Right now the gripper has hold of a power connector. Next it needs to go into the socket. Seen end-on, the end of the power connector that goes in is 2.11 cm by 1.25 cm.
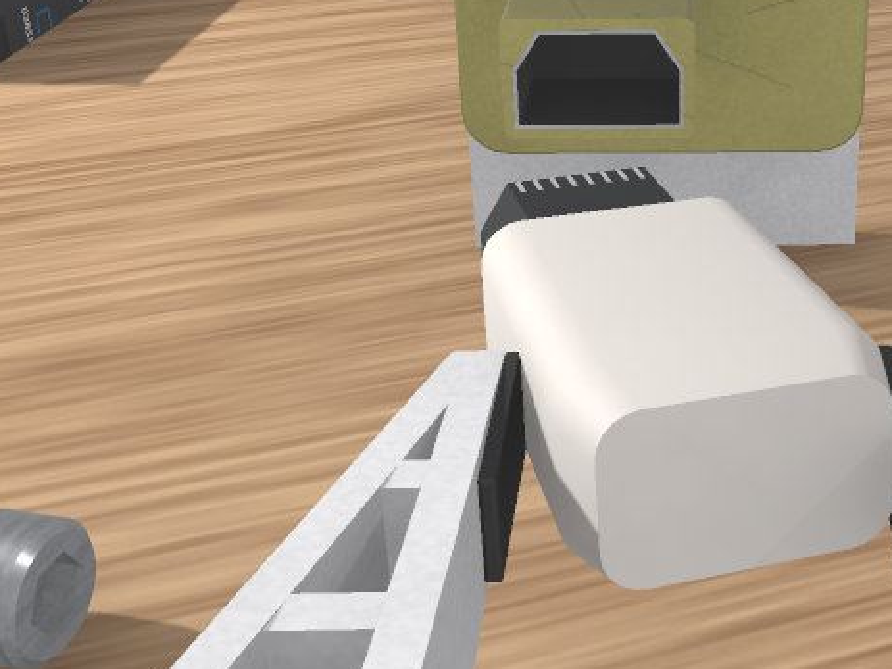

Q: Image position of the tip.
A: (579, 229)
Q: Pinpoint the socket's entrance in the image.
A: (598, 79)
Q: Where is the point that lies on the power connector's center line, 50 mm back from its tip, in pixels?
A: (719, 436)
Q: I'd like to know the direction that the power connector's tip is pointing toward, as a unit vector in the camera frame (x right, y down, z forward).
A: [-0.30, -0.25, 0.92]
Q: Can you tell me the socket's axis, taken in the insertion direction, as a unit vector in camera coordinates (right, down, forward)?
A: [-0.02, -0.39, 0.92]
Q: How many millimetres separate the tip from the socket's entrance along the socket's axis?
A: 41.2 mm
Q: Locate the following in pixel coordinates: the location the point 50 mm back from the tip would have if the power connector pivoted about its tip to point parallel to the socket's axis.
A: (535, 526)
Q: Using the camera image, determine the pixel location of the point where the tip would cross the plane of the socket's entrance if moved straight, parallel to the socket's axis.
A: (599, 89)
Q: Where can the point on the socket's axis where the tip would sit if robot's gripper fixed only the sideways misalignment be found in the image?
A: (577, 218)
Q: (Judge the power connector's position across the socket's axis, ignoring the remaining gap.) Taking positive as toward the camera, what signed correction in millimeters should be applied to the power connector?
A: +1.3 mm
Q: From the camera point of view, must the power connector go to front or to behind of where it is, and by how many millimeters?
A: To front, 1.3 mm
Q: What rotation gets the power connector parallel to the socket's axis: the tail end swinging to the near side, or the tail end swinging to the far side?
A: far side
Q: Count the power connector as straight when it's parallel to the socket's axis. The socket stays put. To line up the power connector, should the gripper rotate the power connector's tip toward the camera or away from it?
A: Rotate the tip 10.2° toward the camera.
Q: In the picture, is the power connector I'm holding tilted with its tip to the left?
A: Yes
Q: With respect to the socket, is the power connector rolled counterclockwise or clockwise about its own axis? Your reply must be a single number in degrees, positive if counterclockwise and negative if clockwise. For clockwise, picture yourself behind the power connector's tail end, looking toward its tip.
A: 0.5
